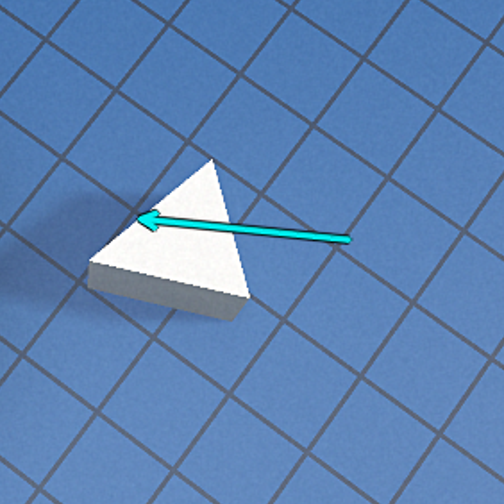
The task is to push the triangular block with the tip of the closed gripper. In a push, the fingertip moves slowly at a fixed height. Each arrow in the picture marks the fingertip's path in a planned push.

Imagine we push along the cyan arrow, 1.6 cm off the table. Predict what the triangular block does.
It slides, and turns counterclockwise by about 50° (seen from above).
